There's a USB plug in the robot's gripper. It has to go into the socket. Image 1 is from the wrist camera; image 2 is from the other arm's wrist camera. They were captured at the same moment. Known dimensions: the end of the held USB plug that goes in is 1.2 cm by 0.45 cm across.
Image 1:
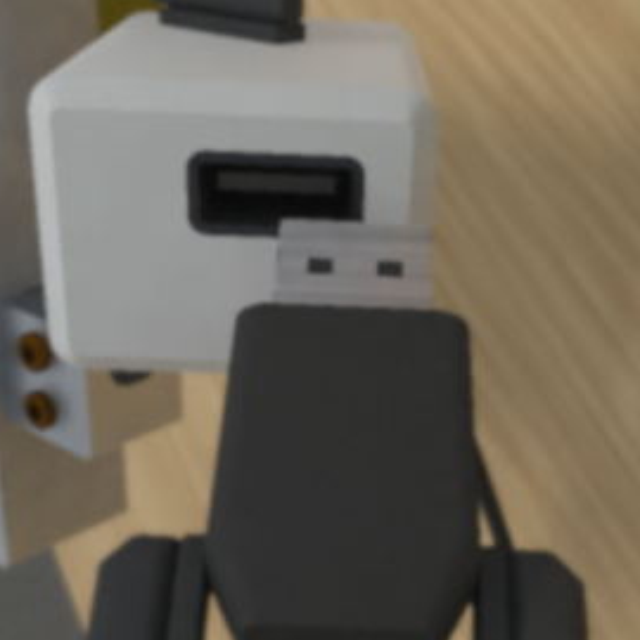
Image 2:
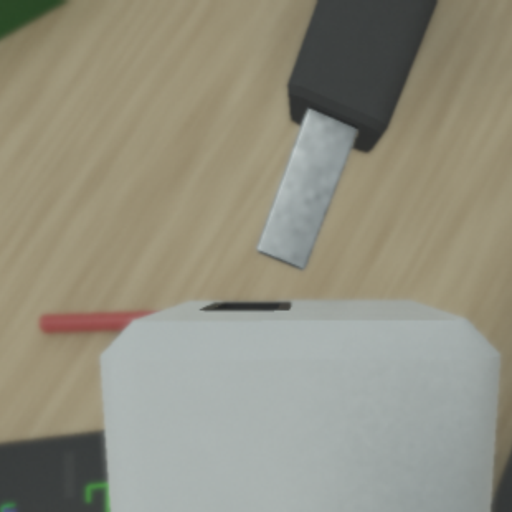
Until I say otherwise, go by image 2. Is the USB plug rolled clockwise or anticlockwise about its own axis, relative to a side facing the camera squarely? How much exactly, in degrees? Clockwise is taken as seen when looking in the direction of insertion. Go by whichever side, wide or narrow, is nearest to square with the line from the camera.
clockwise, 1 degree

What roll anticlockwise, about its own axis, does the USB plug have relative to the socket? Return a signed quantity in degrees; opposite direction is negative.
0

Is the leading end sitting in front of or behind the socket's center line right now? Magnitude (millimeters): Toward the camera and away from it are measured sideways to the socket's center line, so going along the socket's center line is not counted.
behind, 6.6 mm

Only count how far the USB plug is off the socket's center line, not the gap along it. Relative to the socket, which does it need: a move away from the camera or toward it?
toward

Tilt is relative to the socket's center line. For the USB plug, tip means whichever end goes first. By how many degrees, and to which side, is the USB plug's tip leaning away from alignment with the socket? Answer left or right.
22 degrees, left

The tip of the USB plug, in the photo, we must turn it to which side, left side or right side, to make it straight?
right

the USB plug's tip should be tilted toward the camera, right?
yes

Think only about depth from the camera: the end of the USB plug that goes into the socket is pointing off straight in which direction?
Away from the camera
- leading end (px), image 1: (356, 243)
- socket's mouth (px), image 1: (275, 196)
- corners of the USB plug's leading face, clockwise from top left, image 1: (280, 217), (433, 223), (428, 267), (281, 261)
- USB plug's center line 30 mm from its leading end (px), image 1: (343, 543)
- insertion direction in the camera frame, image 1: [-0.01, -0.46, 0.89]
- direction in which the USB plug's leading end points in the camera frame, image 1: [0.02, -0.76, 0.65]
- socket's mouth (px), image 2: (249, 306)
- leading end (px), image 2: (281, 261)
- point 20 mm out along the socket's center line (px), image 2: (244, 40)
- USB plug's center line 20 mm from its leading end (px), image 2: (368, 30)
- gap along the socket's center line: 3.6 mm
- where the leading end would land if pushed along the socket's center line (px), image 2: (281, 302)
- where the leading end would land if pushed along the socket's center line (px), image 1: (356, 229)
